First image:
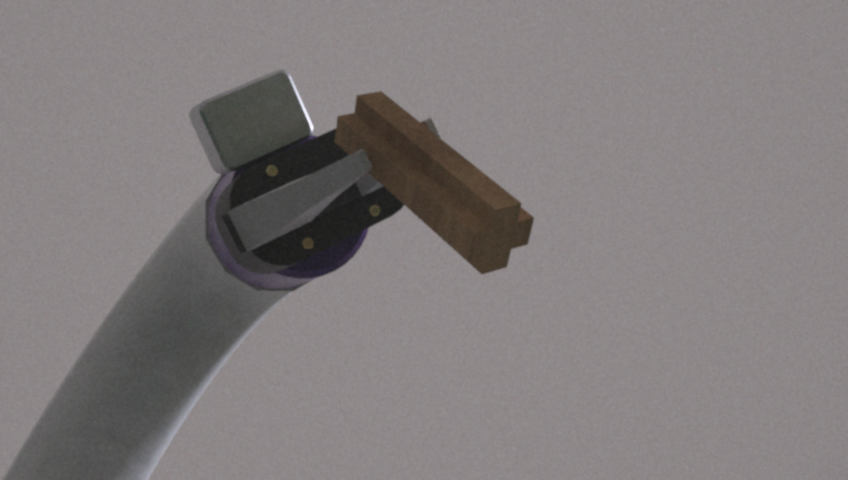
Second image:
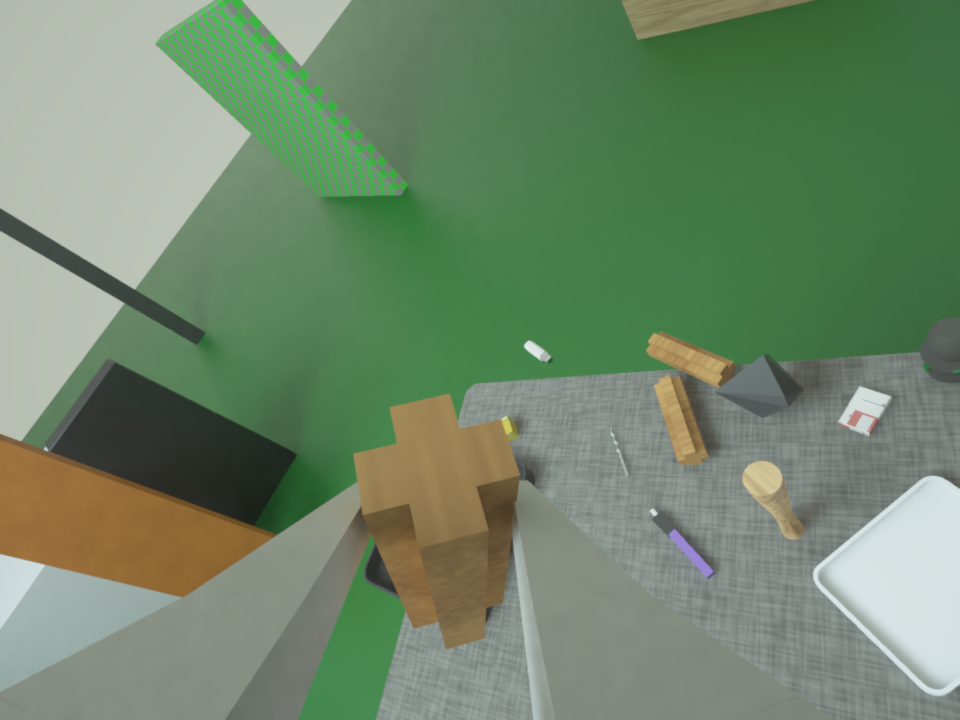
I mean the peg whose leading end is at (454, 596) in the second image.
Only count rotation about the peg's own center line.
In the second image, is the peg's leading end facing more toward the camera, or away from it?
away

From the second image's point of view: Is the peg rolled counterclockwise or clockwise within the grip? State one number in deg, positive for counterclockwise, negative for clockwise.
15

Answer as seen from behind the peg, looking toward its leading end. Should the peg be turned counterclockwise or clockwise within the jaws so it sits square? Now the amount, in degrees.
clockwise, 15°

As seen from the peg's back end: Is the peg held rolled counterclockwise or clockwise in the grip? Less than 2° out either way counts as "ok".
counterclockwise

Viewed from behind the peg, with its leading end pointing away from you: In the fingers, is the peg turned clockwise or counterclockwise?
counterclockwise
